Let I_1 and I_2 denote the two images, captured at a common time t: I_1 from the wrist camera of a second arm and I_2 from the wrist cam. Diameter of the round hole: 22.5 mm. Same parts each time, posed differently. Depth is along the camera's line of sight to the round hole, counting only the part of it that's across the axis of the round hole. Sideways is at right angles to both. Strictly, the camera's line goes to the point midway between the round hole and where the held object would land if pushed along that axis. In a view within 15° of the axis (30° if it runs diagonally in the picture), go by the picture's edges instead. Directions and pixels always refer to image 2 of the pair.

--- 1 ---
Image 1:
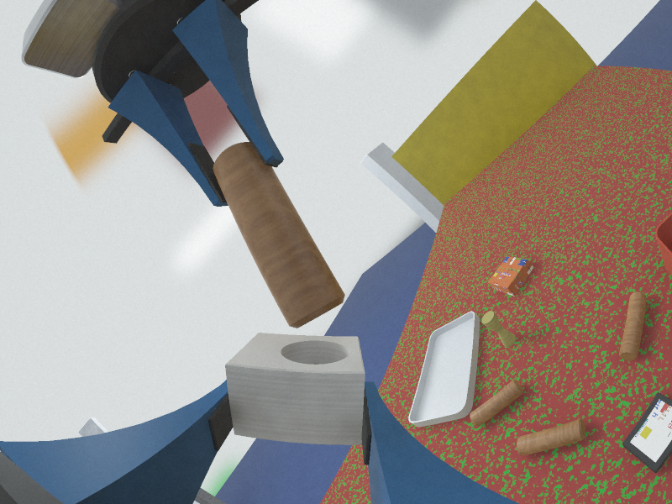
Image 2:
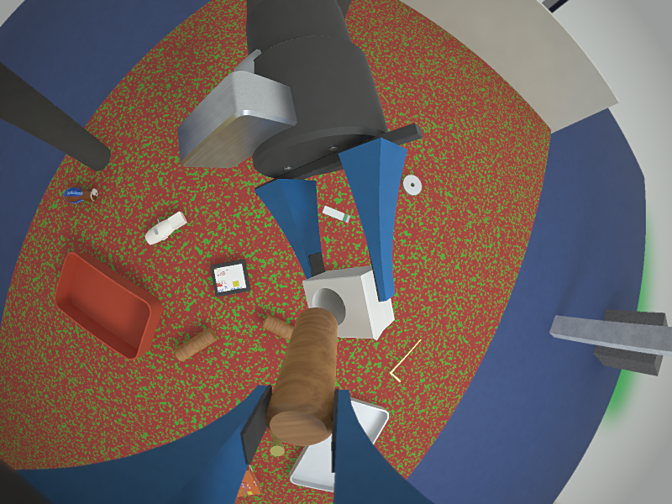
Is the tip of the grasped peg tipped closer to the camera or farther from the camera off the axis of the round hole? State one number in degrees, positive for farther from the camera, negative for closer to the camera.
26
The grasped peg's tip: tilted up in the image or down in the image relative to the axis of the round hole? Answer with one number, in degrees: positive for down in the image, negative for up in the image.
-21
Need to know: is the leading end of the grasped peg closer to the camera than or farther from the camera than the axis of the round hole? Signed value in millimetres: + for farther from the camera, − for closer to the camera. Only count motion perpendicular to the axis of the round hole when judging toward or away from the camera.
3
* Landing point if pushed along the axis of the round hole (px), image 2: (328, 317)

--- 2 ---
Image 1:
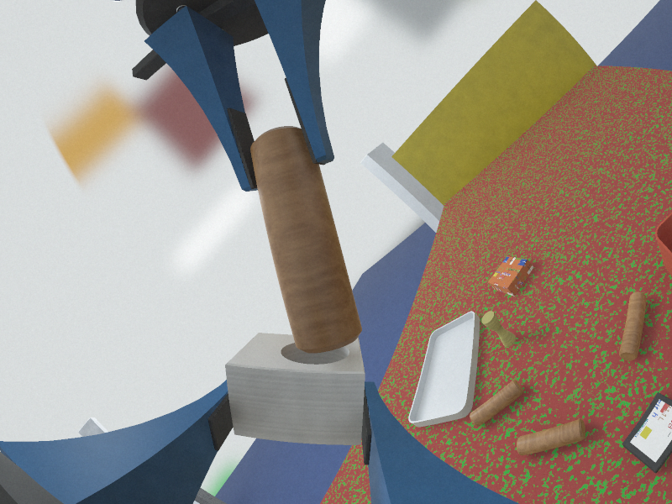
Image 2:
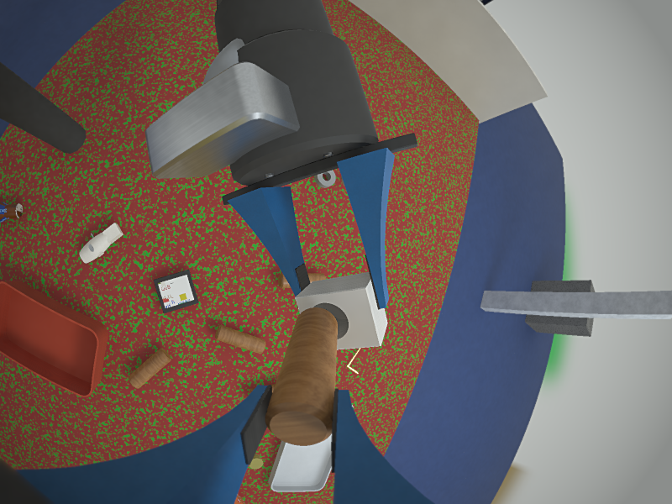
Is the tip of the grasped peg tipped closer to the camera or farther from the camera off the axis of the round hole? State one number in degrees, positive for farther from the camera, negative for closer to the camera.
9
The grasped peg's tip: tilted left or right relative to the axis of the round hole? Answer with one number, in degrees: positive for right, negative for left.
-13
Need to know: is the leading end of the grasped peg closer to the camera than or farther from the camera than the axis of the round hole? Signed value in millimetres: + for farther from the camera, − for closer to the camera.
3
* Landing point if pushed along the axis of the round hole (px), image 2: (319, 321)

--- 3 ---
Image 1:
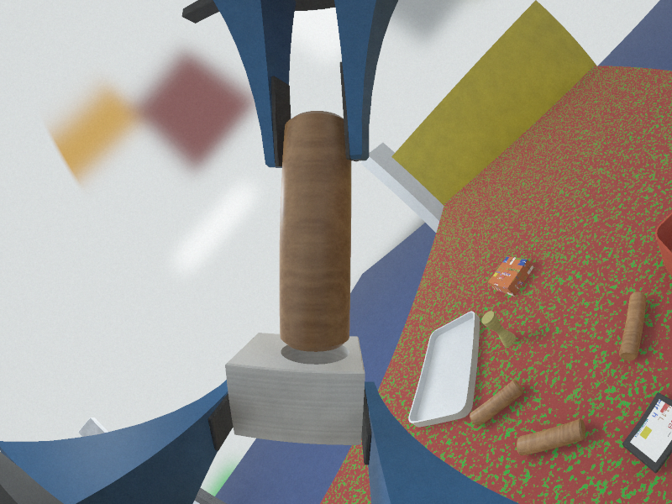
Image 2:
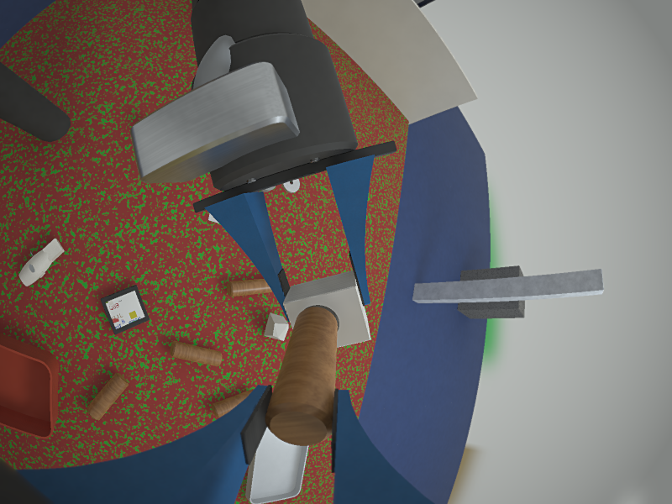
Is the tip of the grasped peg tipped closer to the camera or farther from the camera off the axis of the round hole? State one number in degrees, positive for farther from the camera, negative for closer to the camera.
0
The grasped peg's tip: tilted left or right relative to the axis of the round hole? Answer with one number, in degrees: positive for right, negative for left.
0
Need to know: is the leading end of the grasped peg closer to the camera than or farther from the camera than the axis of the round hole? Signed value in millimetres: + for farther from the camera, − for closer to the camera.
-2
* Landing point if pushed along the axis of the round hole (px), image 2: (317, 320)

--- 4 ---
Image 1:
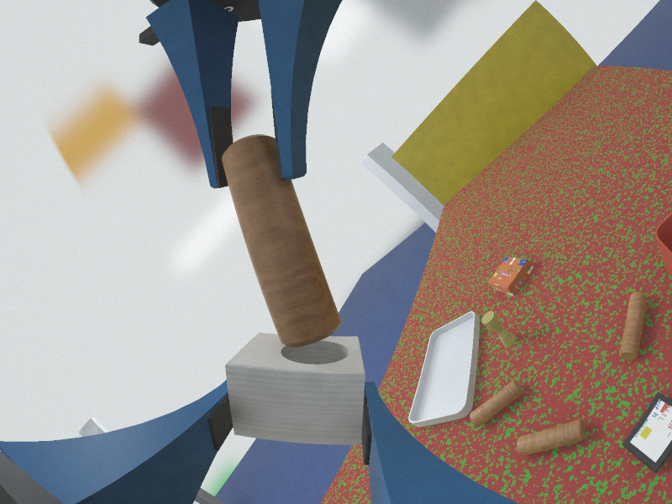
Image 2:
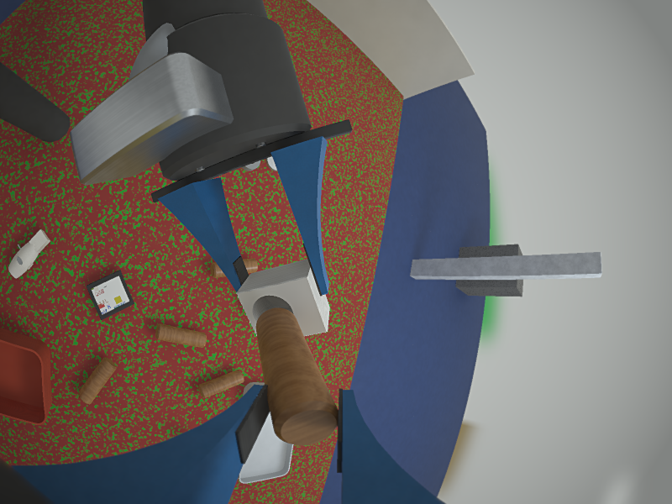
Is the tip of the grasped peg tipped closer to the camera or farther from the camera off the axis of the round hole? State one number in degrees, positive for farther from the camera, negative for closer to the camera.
13
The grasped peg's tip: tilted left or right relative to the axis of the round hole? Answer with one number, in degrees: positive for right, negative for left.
-16
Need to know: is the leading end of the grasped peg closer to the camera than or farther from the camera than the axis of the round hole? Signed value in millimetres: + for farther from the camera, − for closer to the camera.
3
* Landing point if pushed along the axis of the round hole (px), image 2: (277, 321)
